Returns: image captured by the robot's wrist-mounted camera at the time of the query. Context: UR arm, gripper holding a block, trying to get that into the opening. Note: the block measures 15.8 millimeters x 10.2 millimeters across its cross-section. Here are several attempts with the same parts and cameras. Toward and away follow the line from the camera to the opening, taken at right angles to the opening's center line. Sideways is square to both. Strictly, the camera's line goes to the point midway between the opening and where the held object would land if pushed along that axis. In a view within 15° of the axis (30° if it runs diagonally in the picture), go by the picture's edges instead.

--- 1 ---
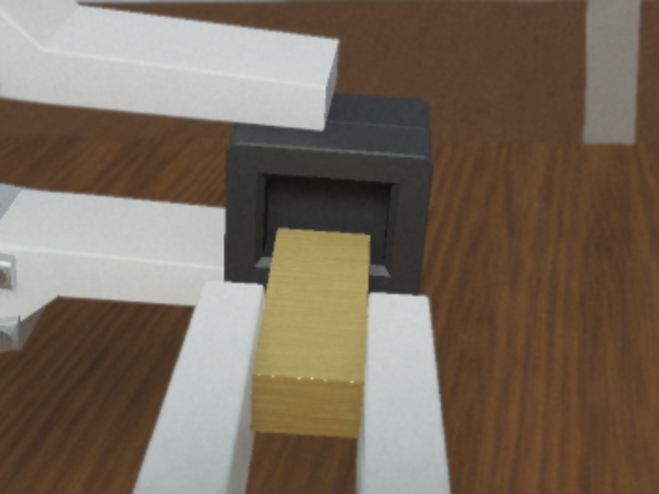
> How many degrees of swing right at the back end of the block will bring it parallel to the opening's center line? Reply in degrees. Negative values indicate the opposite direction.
0

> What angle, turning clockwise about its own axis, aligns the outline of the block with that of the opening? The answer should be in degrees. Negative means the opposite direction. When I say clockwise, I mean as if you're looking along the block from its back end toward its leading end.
0

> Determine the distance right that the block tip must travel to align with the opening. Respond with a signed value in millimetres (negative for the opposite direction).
0.0

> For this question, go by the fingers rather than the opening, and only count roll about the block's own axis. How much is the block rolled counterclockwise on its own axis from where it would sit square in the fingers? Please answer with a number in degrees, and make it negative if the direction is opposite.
0

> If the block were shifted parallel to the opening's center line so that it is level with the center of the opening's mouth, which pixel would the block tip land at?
(325, 225)

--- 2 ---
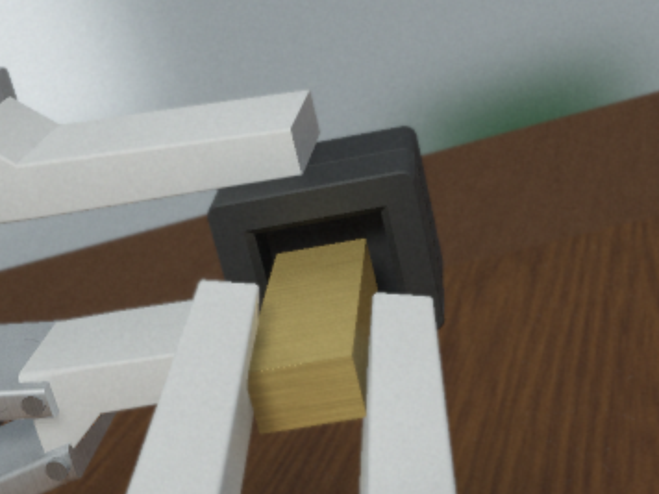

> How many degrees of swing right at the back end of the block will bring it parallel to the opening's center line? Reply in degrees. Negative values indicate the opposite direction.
0

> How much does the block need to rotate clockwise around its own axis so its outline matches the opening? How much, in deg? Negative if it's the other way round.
0

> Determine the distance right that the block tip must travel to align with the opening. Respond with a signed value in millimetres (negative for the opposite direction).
-0.1

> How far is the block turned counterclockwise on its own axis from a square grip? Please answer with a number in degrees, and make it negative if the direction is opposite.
16

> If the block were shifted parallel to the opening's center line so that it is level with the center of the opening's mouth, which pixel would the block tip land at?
(327, 271)

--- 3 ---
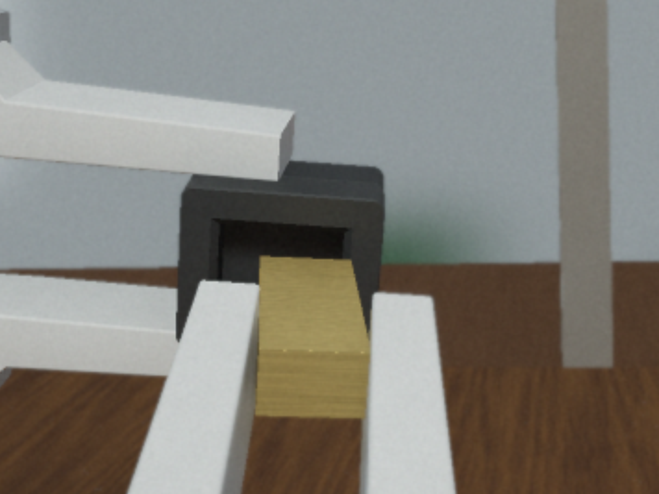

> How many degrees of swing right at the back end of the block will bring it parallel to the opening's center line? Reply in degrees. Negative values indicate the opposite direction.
-5

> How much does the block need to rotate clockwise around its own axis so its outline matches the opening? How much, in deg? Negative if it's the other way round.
0

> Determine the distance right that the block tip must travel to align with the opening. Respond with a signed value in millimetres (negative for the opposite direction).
-4.8

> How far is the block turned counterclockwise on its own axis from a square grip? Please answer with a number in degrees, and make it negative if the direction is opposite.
0

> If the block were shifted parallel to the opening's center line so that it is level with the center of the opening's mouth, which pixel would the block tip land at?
(306, 272)

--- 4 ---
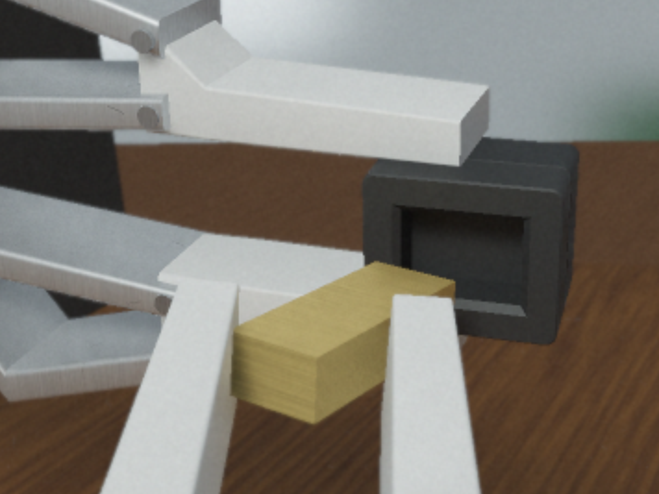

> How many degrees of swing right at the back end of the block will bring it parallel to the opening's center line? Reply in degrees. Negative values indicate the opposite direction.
18

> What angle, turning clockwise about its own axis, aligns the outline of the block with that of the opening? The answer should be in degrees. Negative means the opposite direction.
-1

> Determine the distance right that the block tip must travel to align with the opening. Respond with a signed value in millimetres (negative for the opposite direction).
4.2

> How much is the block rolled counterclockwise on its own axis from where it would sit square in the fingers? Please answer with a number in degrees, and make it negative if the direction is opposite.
2

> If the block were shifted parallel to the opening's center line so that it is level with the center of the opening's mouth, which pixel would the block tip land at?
(432, 263)
